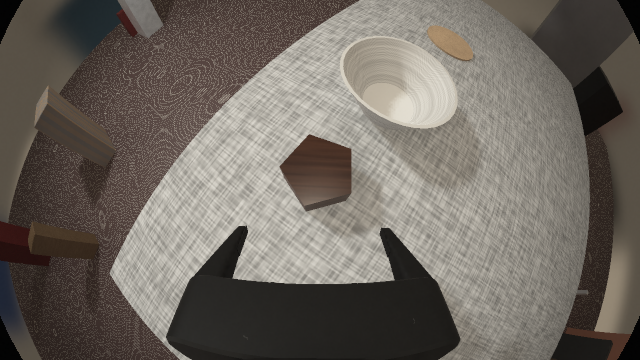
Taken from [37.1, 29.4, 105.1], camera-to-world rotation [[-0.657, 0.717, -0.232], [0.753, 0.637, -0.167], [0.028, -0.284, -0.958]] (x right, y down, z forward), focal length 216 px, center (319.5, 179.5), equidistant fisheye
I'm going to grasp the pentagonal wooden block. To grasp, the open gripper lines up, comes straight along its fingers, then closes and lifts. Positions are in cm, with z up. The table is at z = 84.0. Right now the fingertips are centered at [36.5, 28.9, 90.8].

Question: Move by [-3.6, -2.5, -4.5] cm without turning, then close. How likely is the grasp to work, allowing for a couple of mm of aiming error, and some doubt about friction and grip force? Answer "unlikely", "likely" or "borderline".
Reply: likely

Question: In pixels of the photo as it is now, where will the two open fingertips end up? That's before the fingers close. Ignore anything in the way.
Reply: [270, 184] and [368, 185]

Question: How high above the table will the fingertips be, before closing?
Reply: 2.3 cm
